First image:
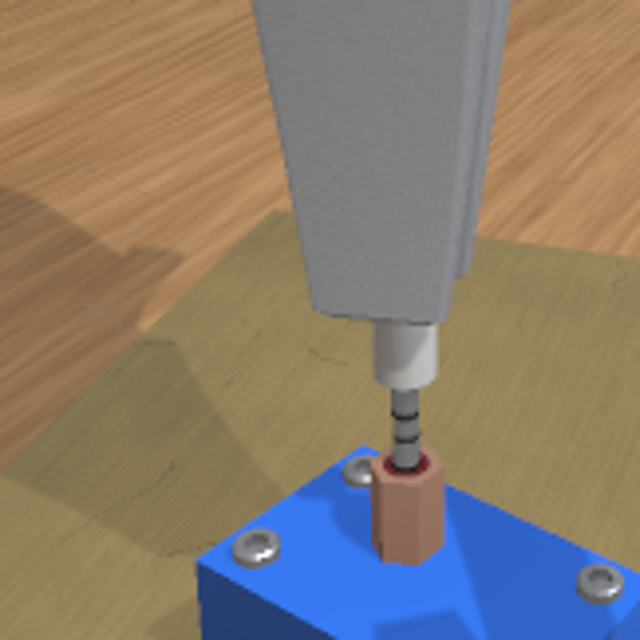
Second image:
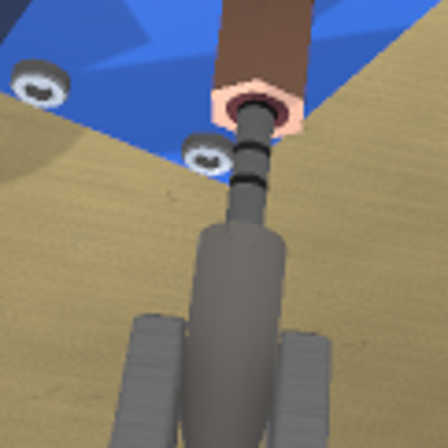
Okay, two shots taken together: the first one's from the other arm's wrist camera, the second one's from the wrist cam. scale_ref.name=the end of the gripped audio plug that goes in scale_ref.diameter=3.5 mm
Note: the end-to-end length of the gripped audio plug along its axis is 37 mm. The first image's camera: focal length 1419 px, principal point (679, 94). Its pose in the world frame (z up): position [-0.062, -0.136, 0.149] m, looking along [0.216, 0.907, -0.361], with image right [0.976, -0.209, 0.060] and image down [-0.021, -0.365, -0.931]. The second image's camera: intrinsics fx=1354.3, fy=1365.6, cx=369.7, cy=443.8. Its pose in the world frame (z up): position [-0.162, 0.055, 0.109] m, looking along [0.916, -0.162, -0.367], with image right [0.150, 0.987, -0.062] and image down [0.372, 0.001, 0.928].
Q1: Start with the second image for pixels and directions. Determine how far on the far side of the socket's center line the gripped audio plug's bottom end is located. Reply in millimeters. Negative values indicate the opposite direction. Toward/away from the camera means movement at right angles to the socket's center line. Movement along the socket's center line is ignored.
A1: 0.0
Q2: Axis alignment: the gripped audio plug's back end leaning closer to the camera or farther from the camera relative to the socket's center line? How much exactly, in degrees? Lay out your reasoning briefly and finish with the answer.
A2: Tip at (256, 113)
30 mm back along its center line: (224, 408)
If it were straight, that would be at (224, 408)
The difference has a component of 0.0 px closer to the camera
At about 4.49 px/mm, that's 0.0 / 4.49 = 0.0 mm
Its back end leans asin(0.0 / 30) = 0° that way
=> 0 degrees
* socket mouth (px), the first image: (406, 463)
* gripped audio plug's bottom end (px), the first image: (406, 463)
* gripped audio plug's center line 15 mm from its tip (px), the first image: (405, 365)
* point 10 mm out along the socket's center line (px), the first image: (405, 399)
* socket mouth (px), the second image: (257, 111)
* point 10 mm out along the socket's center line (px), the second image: (247, 204)
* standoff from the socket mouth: 0.2 mm
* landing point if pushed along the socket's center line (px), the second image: (256, 111)
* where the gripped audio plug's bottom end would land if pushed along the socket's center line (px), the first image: (406, 464)
